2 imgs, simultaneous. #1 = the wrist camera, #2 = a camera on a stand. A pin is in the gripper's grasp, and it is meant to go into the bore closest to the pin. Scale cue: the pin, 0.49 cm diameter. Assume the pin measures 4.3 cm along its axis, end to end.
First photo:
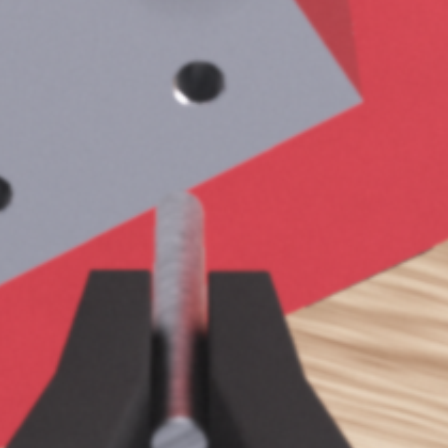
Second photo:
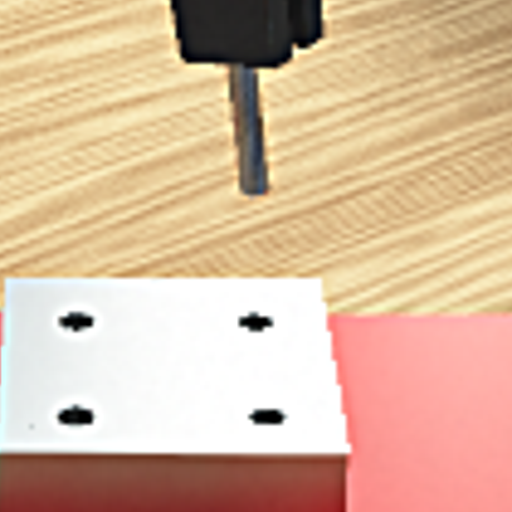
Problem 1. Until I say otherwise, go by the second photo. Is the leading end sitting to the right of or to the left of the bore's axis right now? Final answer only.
left
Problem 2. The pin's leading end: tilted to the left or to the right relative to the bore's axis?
right
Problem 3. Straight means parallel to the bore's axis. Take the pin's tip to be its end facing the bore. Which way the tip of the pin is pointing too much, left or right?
It points too much to the right.
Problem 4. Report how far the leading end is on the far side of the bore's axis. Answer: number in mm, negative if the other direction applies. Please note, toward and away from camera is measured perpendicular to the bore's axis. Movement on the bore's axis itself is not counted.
-1.7
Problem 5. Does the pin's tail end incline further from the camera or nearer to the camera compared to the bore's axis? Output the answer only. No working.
further
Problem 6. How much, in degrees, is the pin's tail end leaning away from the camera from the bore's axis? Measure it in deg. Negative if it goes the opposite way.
5.2
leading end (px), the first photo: (179, 211)
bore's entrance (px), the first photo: (199, 83)
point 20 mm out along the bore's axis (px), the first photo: (198, 181)
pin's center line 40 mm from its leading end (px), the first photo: (179, 425)
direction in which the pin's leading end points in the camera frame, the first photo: [0.06, -0.35, 0.93]
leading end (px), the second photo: (255, 191)
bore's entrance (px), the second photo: (255, 322)
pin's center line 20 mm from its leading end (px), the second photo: (242, 77)
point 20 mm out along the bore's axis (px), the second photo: (259, 216)
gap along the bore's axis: 25.5 mm
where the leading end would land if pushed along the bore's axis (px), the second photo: (250, 326)
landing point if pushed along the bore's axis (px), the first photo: (182, 83)
